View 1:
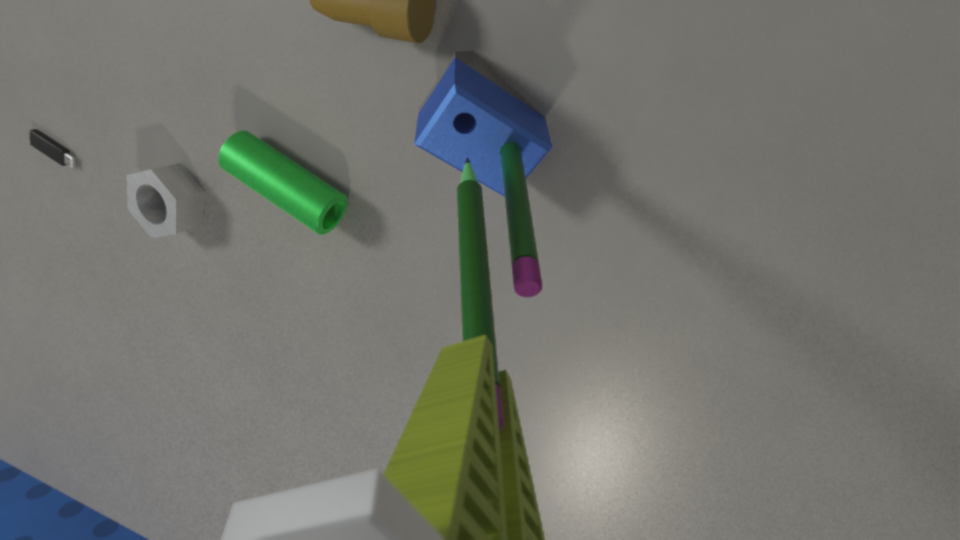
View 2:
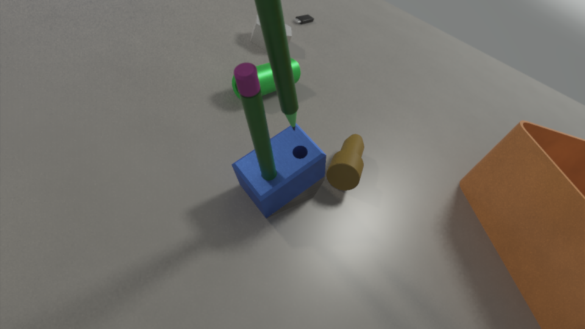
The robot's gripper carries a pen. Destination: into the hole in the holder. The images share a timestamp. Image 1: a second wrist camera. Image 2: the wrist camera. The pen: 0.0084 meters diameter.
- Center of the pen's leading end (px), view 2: (294, 130)
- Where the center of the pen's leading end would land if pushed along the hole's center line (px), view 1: (467, 128)
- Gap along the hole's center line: 23 mm

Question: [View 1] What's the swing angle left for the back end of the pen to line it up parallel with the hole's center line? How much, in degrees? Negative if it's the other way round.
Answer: 2
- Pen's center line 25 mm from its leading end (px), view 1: (470, 201)
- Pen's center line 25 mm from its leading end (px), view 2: (287, 99)
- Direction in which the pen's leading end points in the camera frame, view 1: [-0.05, -0.70, 0.71]
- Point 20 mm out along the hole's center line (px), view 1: (464, 149)
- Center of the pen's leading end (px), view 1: (467, 158)
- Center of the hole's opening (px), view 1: (464, 123)
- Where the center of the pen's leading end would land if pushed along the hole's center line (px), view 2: (295, 152)

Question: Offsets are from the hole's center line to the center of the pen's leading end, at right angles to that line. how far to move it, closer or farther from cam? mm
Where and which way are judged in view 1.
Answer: closer, 2 mm

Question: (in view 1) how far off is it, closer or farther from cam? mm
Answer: farther, 2 mm
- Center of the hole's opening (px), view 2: (300, 152)

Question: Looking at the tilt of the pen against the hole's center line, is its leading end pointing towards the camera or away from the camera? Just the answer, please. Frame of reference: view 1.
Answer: Towards
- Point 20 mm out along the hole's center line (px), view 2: (299, 132)
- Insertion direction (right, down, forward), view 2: [0.05, 0.46, 0.89]
